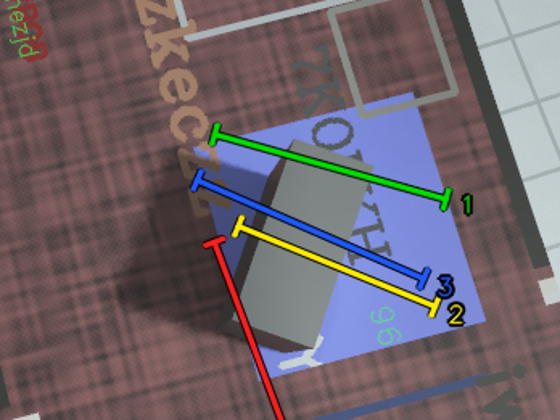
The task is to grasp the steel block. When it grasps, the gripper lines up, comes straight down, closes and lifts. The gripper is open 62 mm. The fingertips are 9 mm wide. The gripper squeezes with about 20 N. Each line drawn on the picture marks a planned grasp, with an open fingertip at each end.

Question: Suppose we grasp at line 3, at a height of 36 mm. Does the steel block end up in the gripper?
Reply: No
